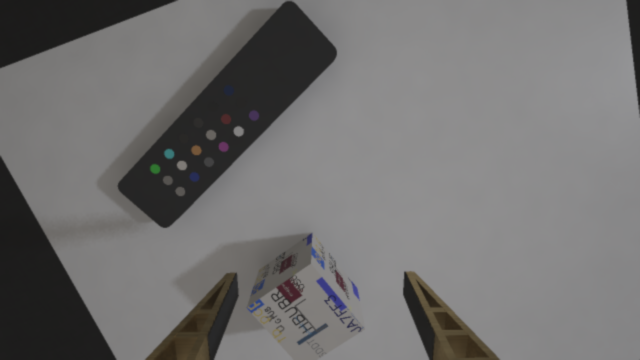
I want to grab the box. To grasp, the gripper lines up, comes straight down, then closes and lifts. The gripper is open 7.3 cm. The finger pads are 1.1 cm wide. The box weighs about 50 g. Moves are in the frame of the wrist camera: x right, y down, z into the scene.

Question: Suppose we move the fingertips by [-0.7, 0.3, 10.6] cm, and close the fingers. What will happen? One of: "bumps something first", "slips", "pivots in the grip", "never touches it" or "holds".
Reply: slips

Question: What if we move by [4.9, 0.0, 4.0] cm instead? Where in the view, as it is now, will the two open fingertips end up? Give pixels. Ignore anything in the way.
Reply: [343, 263] and [475, 262]

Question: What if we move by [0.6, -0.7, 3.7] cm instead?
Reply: [264, 250] and [398, 249]
